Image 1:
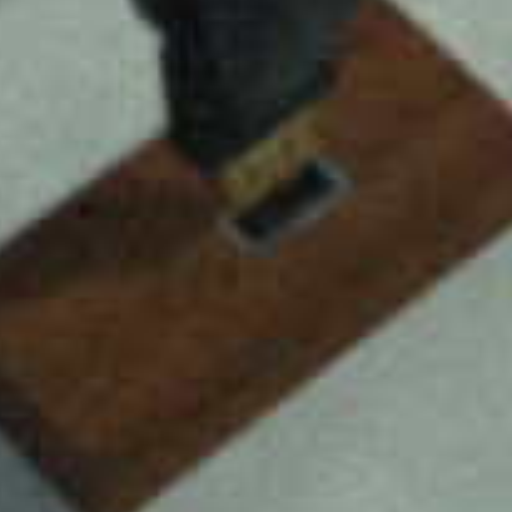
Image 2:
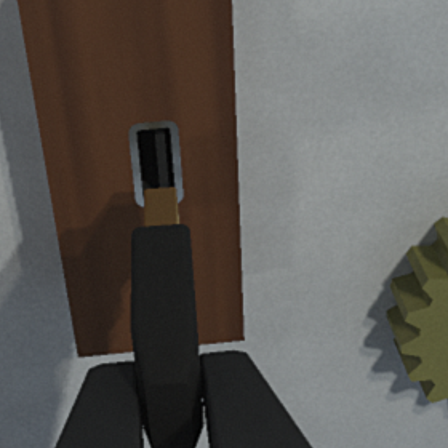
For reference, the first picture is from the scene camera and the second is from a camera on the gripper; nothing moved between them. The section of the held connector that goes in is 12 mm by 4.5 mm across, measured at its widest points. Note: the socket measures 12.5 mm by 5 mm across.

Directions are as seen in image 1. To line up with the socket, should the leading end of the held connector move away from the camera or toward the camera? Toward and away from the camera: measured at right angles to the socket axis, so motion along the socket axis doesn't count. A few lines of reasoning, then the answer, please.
Image 1: tip at [259, 176], socket at [283, 202]
Image 2: tip at [163, 221], socket at [156, 164]
Let g be the gap along the axis, d the offset away from image 1's camera, and s the offset to the right in image 1
s ≈ -2.7 mm
In image 1 it looks 2.8 mm out along the axis: 0.54 g + 0.84 d = 2.8
In image 2 it looks 8.0 mm out along the axis: 0.53 g - 0.58 d - 0.61 s = 8.0
Solving: g = 9.2 mm, d = -2.6 mm
Answer: Away

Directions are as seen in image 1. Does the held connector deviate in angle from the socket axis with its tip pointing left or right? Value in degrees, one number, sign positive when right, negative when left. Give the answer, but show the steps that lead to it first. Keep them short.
Tip at [259, 176]
10 mm back along its center line: [254, 124]
If it were straight, that would be at [260, 124]
The difference has a component of 6.0 px left
At about 9.38 px/mm, that's 6.0 / 9.38 = 0.6 mm
Its back end leans asin(0.6 / 10) = 3° that way, so its tip points right
Answer: 3

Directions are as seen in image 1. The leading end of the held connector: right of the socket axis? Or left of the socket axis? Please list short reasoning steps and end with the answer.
Tip at [259, 176], socket at [283, 202]
Gap along the axis ≈ 9.2 mm
Pushed straight in, it lands at [258, 221]
Its miss has a component of 23.9 px left
Scale that way ≈ 9.01 px/mm
Offset = 23.9 / 9.01 = 2.7 mm
Answer: Left

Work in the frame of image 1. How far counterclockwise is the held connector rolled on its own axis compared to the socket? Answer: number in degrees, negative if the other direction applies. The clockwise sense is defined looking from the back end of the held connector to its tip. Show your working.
Across its tip, its midline runs from [218, 208] to [301, 145]
Matched to the socket, that would run from [218, 208] to [301, 145]
So it's rolled about 0°
Answer: 0

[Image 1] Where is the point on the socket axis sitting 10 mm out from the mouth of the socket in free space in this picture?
[284, 152]

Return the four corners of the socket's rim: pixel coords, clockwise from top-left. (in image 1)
[226, 219], [310, 157], [340, 186], [255, 248]

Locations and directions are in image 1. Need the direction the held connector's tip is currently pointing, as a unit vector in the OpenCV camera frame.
[0.05, 0.58, 0.82]

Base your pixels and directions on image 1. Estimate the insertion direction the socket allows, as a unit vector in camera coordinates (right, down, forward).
[-0.02, 0.57, 0.82]

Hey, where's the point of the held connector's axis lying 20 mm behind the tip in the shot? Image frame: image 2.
[166, 322]

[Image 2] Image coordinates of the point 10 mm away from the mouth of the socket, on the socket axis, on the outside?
[160, 203]

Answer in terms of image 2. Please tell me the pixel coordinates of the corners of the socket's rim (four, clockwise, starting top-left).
[135, 130], [170, 126], [176, 197], [143, 201]

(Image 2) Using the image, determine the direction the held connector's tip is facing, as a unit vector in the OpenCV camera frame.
[-0.03, -0.55, 0.83]

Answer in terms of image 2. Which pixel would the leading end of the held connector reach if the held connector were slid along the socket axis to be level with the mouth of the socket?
[159, 185]
